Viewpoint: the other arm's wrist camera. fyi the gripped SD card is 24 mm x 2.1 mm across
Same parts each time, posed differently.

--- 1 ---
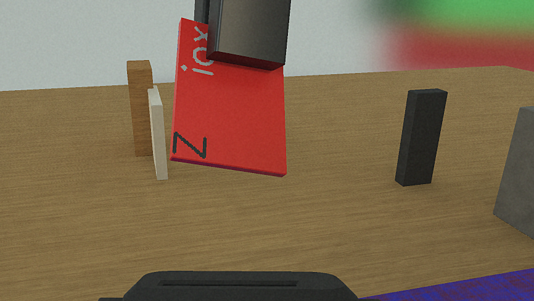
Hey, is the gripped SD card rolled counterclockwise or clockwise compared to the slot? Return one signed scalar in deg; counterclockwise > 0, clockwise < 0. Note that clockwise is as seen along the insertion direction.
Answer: 21

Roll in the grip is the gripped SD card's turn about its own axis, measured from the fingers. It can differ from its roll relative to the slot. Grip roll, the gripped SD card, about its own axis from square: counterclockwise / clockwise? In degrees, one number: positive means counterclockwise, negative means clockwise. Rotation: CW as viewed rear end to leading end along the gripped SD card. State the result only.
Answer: -1

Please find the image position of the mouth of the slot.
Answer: (229, 283)

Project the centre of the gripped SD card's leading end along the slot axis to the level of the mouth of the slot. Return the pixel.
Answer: (229, 280)

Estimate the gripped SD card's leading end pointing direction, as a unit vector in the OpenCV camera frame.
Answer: [-0.01, 0.93, -0.36]

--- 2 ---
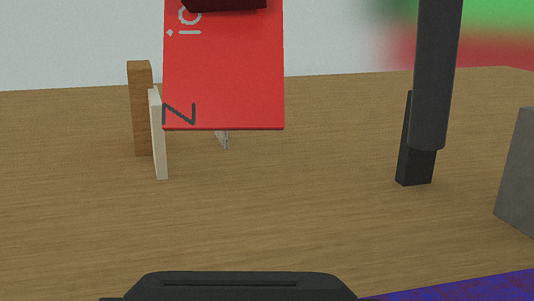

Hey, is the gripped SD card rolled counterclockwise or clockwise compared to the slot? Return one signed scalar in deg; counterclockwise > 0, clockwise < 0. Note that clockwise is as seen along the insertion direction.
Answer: -2

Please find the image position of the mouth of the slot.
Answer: (229, 283)

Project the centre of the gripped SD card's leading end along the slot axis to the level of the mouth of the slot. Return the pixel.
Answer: (221, 281)

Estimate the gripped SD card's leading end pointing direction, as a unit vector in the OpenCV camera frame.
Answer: [0.00, 0.99, -0.14]

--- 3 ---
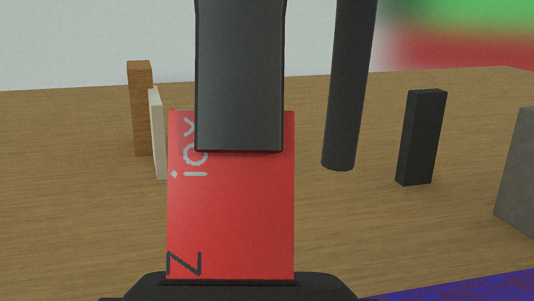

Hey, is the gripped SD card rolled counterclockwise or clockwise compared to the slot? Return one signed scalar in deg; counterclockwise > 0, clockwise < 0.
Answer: 0

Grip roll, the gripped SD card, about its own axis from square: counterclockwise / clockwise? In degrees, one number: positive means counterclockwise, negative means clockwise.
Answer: 0

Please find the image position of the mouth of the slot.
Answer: (229, 283)

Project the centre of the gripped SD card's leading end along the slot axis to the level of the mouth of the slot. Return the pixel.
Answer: (229, 283)

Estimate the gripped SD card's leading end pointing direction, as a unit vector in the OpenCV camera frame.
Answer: [-0.01, 1.00, -0.05]

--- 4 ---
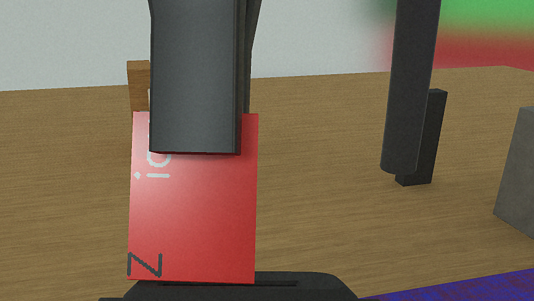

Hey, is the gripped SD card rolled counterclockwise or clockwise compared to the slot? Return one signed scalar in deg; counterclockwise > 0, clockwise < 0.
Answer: -3

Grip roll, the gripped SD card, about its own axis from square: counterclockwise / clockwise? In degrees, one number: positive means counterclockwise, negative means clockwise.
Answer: 6

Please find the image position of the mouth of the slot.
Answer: (229, 283)

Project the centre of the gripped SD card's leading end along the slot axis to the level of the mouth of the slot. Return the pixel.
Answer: (190, 282)

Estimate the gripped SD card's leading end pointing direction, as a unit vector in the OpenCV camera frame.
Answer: [-0.03, 1.00, -0.05]

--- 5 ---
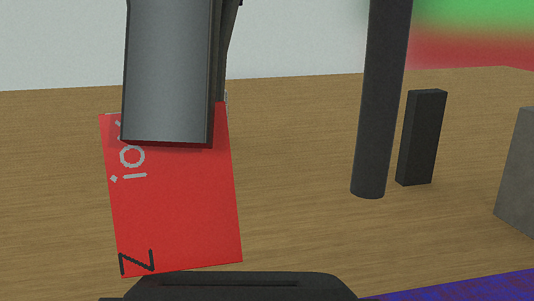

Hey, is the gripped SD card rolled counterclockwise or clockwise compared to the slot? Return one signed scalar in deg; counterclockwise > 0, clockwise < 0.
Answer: 4

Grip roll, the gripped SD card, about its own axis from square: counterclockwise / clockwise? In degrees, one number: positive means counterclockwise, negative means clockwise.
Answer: 9

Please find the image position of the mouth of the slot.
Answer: (229, 283)

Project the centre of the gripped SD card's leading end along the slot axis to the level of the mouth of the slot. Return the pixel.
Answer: (182, 278)

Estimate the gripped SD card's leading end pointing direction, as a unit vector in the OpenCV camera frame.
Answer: [0.11, 0.99, 0.10]

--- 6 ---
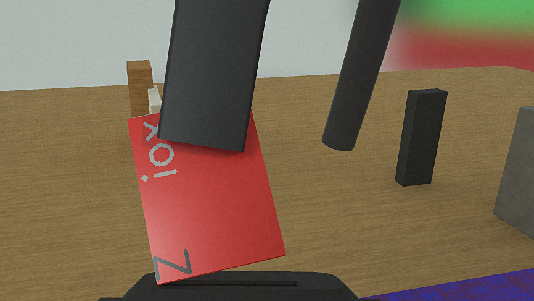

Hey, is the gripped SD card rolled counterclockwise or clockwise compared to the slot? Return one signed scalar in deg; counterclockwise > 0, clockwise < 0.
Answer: 0

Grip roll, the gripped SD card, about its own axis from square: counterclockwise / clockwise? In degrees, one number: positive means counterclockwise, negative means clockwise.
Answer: 3

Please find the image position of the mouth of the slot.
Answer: (229, 283)

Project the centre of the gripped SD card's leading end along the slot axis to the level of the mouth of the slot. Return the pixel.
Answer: (222, 286)

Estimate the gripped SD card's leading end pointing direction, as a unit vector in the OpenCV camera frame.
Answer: [0.22, 0.96, -0.19]

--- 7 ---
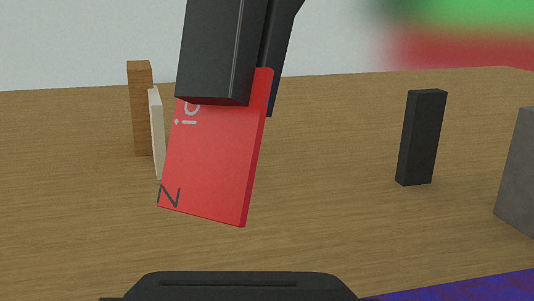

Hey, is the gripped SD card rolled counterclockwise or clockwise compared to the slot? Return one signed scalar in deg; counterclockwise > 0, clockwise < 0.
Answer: -38

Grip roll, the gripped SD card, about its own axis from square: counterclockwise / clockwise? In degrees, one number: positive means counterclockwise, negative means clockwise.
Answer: 0

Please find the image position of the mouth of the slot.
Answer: (229, 283)

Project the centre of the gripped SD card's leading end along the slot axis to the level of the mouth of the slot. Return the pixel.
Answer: (196, 273)

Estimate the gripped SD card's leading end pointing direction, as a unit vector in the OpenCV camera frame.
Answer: [-0.19, 0.98, -0.05]
